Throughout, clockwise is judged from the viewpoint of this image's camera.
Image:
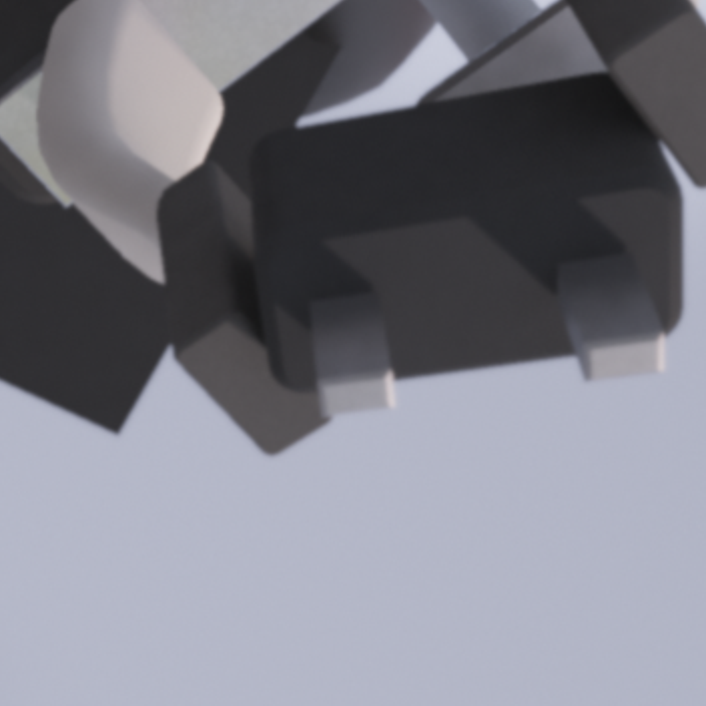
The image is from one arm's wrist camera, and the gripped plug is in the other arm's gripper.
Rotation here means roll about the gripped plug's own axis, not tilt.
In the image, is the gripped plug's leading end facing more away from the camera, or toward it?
toward

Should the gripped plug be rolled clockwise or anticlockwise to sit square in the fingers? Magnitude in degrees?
anticlockwise, 28°

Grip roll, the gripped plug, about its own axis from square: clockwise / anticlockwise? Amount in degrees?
clockwise, 28°
